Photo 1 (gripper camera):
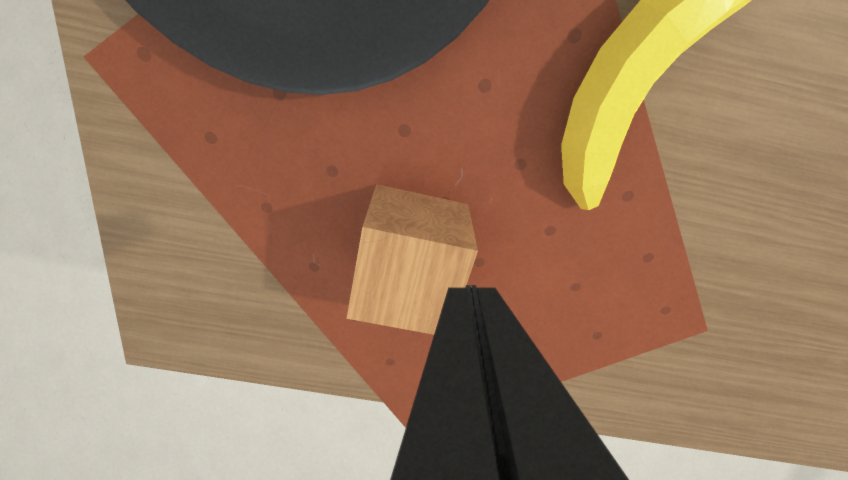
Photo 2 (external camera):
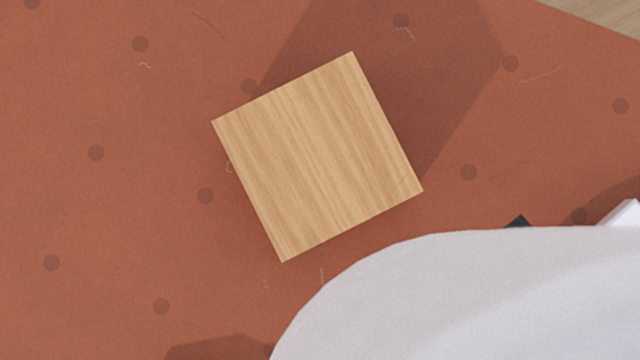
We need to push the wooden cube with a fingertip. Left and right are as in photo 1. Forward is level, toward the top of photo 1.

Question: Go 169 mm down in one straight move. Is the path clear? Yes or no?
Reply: No
